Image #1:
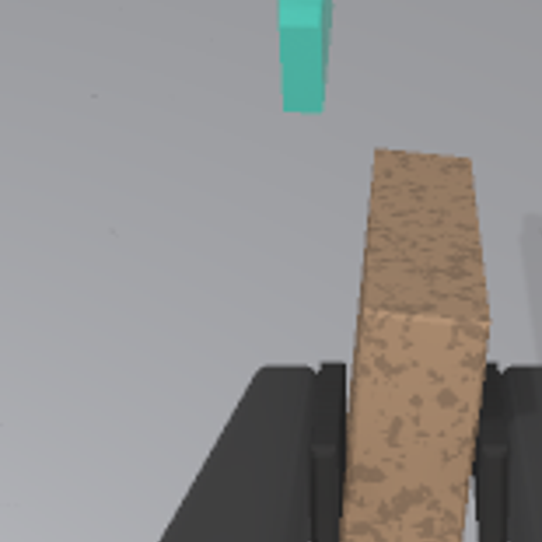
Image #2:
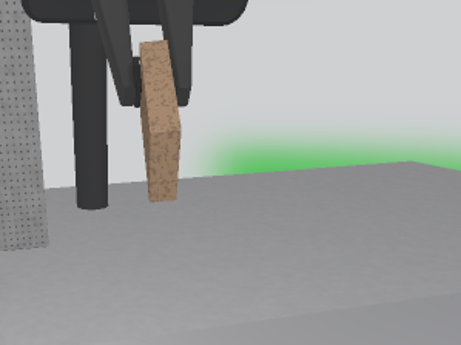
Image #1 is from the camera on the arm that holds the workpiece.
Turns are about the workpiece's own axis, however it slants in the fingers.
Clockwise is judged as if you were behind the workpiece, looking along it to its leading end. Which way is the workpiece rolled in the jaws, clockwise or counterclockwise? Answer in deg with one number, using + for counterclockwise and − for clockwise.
-6.2

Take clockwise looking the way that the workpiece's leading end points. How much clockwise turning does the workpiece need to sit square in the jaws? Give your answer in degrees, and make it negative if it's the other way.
-6.2

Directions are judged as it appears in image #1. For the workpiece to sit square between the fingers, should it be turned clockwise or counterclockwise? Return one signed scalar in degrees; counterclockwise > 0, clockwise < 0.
6.2
